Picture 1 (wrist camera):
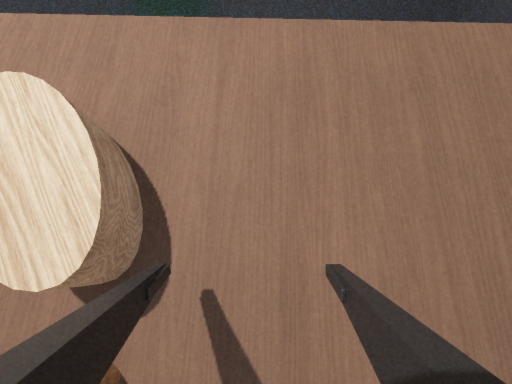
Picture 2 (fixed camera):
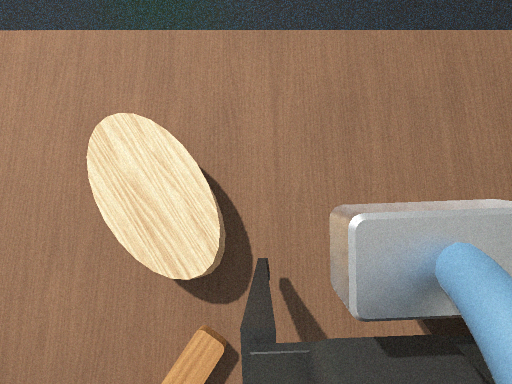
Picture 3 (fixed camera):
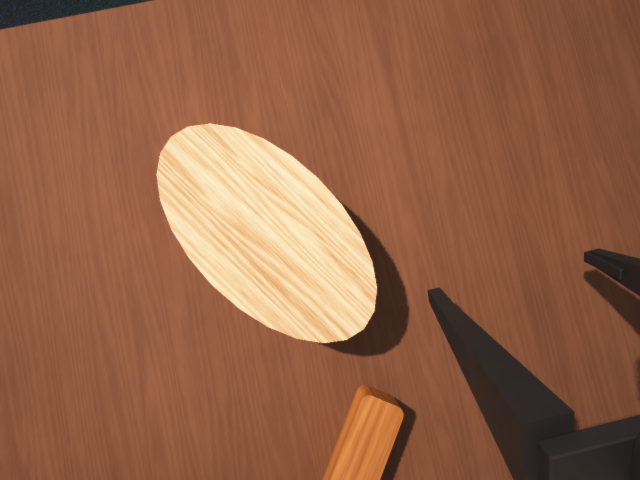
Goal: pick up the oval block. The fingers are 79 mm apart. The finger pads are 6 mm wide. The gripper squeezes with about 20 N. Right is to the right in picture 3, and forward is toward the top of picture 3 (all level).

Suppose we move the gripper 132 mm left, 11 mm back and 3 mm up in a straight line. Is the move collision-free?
No.
